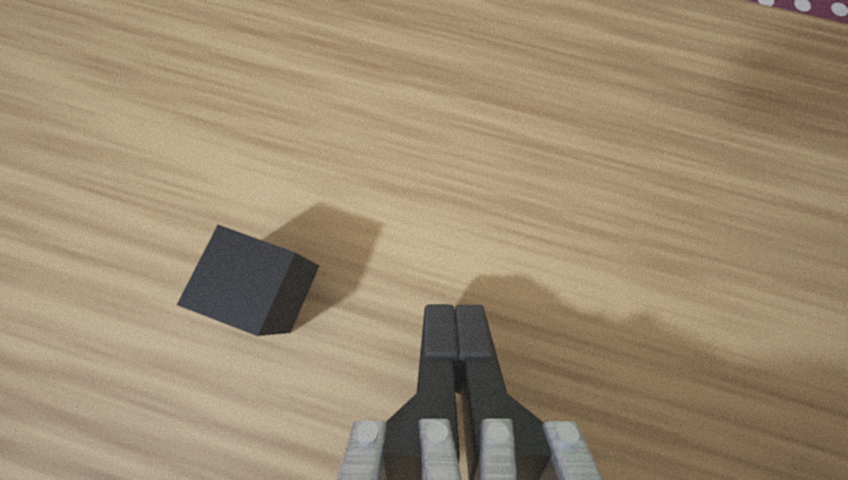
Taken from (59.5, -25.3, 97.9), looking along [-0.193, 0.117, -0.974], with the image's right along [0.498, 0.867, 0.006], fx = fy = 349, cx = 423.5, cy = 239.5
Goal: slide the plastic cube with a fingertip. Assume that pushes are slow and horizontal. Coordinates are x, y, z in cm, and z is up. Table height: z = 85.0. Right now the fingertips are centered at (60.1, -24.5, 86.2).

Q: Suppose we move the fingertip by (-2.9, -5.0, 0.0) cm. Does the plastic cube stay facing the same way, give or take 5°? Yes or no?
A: No

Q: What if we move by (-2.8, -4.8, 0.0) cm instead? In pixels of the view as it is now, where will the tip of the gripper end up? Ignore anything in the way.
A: (280, 323)
